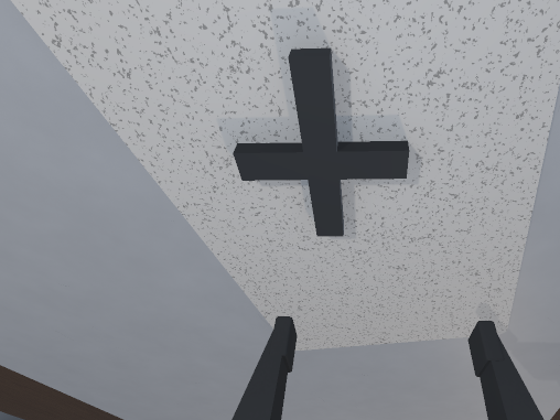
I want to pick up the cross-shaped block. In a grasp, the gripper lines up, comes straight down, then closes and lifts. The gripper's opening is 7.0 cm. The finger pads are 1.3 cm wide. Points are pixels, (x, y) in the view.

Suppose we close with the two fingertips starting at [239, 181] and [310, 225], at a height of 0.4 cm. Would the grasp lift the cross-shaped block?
No
